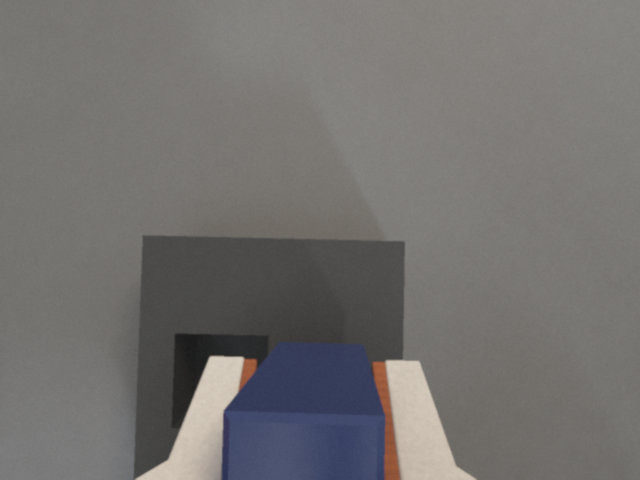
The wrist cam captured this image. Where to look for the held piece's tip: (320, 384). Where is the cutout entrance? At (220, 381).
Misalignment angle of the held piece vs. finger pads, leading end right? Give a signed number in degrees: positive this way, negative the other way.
2
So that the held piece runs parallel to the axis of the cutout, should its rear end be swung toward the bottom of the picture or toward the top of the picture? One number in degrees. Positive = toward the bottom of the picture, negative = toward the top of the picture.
0
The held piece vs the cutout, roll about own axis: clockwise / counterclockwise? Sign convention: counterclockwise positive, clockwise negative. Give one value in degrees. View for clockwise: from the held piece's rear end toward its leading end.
0
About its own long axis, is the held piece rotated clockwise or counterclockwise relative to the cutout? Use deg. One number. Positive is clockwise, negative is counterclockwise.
0
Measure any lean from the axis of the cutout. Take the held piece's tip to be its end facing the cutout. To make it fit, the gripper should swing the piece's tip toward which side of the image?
Left
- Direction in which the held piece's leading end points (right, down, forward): [0.03, 0.05, 1.00]
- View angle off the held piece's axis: 11°
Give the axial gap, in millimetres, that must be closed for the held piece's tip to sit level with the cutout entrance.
Can't tell exactly when looking along the axis: roughly 0 to 14 mm. A side view would help.
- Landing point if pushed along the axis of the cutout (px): (320, 382)
